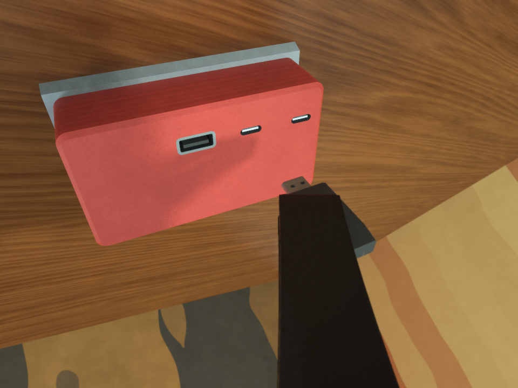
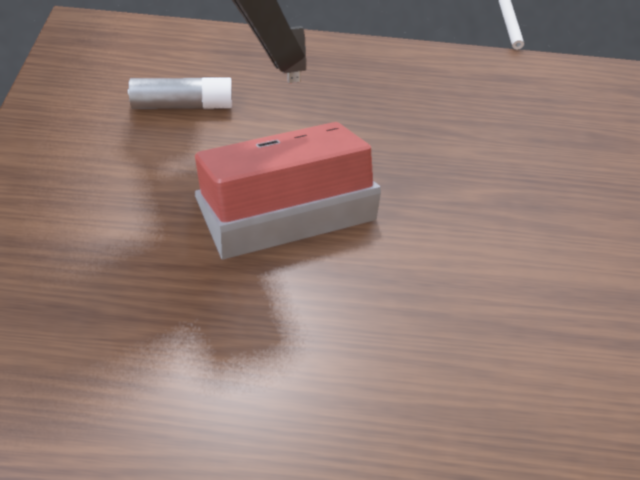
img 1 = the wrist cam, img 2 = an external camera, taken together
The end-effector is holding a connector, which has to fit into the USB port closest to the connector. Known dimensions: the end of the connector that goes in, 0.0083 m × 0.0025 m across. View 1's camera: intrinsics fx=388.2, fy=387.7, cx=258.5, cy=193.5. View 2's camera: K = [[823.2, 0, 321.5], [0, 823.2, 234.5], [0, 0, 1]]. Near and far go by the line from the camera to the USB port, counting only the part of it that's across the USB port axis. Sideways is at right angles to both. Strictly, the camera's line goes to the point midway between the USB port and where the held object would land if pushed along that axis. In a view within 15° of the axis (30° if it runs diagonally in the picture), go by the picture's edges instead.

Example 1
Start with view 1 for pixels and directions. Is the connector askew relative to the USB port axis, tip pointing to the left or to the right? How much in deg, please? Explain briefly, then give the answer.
Tip at [292, 181]
10 mm back along its center line: [308, 200]
If it were straight, that would be at [307, 200]
The difference has a component of 1.3 px to the right
At about 3.31 px/mm, that's 1.3 / 3.31 = 0.4 mm
Its tail end leans asin(0.4 / 10) = 2° that way, so its tip points to the left
=> left, 2°
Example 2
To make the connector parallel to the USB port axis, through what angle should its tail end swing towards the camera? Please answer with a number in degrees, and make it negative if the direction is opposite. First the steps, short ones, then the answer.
If it were straight, the connector would be seen about 48° from end-on
It's seen about 50° from end-on
Its tail end leans 50 - 48 = 2° further from the camera, so its tip points nearer to the camera
=> 2
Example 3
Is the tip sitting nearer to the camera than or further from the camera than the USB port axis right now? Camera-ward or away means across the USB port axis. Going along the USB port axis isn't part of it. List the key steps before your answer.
View 1: tip at [292, 181], USB port at [251, 130]
View 2: tip at [294, 82], USB port at [300, 136]
Let g be the gap along the axis, d the offset away from view 1's camera, and s the offset to the right in view 1
s ≈ 0.6 mm
In view 1 it looks 20.8 mm out along the axis: 0.62 g + 0.78 d = 20.8
In view 2 it looks 33.0 mm out along the axis: 0.94 g - 0.22 d + 0.26 s = 33.0
Solving: g = 34.7 mm, d = -0.9 mm
=> nearer
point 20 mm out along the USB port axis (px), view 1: [272, 159]
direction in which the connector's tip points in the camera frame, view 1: [-0.44, -0.61, 0.66]
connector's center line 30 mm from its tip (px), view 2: [291, 33]
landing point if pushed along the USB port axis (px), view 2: [299, 135]
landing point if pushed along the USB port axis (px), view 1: [251, 127]
